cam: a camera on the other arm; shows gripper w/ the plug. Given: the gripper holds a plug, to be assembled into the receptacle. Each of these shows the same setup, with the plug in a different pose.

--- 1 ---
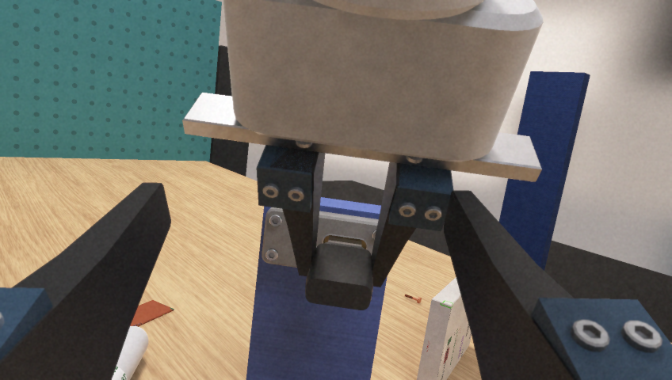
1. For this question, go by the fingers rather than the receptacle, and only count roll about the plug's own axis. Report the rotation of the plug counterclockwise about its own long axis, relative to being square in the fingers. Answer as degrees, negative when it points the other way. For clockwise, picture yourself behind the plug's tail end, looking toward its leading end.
0

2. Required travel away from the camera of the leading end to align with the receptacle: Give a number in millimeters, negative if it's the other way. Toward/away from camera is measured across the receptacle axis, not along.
0.0

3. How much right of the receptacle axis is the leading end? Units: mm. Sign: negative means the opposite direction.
-0.1

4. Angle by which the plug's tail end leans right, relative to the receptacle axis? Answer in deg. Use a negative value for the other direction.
0
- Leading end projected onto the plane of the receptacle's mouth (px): (344, 245)
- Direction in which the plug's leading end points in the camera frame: [0.06, -0.18, 0.98]

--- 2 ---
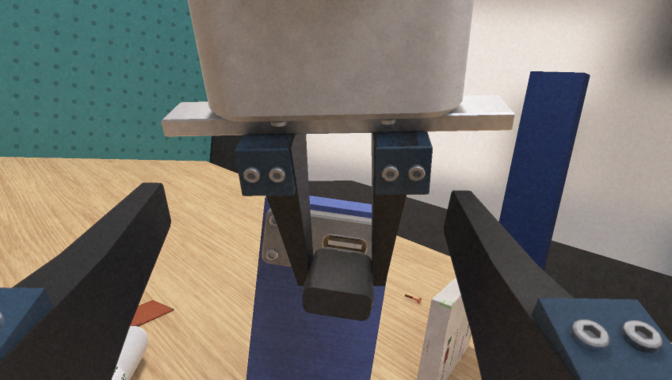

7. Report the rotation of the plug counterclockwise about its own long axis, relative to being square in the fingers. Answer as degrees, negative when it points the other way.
-9

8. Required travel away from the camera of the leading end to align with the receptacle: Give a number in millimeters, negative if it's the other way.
0.0

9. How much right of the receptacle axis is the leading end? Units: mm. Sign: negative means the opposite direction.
0.0

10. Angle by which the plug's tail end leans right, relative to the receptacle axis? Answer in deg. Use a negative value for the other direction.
0
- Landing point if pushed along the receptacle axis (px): (344, 245)
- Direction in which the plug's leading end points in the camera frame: [0.06, -0.18, 0.98]

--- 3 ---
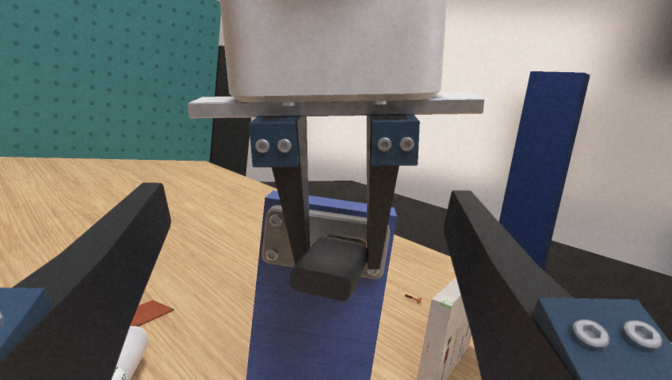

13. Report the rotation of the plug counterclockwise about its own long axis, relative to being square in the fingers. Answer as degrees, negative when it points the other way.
-9

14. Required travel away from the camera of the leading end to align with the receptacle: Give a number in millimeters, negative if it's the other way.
+0.1

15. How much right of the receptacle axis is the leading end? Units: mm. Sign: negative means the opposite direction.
0.0

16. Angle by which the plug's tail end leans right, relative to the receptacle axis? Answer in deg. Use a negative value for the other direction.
-9
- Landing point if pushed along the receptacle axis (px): (344, 245)
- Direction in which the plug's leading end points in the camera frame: [0.21, -0.16, 0.96]

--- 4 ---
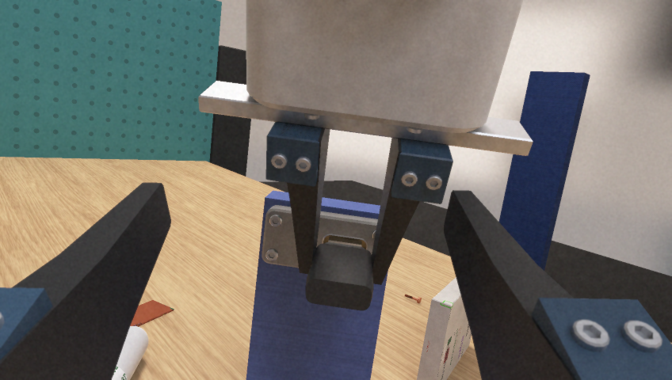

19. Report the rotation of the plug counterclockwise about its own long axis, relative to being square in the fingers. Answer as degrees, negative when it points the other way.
0

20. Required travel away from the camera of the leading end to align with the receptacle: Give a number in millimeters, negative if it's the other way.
0.0

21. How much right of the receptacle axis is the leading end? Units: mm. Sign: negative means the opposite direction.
0.0

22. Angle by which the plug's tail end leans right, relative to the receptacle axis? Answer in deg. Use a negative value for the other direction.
0
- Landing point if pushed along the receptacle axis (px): (344, 245)
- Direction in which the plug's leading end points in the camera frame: [0.06, -0.18, 0.98]

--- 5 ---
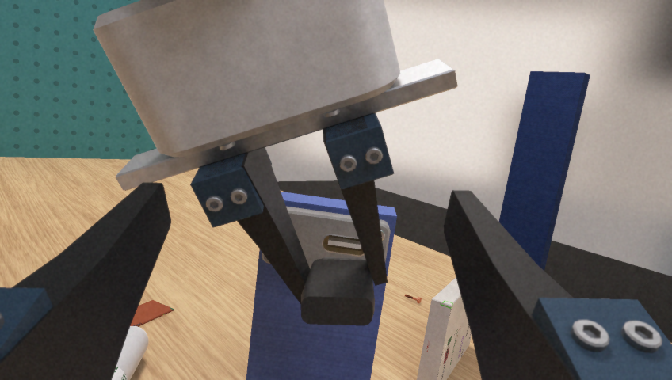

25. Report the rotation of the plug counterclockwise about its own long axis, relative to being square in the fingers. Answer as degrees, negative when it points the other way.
-18

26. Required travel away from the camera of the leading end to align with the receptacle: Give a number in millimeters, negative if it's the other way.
-1.9

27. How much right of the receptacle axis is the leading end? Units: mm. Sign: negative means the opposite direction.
0.0

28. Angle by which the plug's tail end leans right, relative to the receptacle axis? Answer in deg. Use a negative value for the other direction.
0
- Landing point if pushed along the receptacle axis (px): (344, 248)
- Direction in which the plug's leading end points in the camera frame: [0.05, -0.13, 0.99]

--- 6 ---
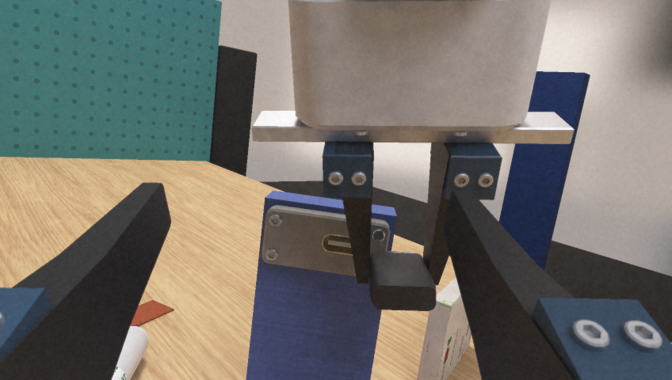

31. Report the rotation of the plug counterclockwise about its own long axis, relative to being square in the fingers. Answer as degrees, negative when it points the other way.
0

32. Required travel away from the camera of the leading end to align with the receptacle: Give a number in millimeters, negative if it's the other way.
-6.7

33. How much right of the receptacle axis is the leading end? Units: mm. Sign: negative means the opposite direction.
+23.5
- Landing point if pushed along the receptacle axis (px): (393, 256)
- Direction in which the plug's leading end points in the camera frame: [0.06, -0.15, 0.99]

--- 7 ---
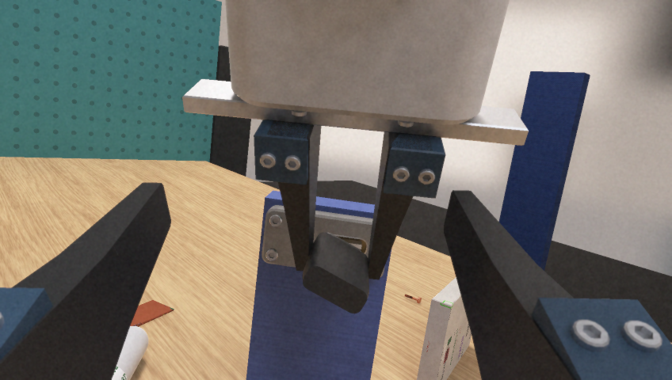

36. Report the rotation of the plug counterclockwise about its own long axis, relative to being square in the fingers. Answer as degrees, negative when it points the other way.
-24

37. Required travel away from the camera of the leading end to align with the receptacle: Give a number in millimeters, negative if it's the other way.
+2.5

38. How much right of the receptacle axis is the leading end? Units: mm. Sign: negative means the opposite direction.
-1.6

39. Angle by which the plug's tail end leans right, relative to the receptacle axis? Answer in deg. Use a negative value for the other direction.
0
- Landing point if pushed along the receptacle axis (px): (342, 239)
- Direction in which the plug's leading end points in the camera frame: [0.06, -0.18, 0.98]
